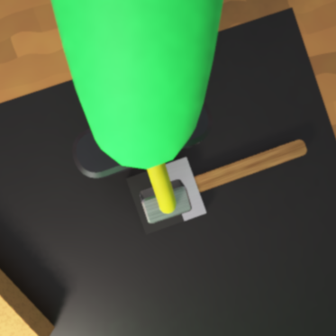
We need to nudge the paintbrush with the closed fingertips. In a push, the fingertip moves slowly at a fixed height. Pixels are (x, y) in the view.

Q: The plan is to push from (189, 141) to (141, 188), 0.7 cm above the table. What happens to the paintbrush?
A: It slides, and turns counterclockwise by about 10° (seen from above).
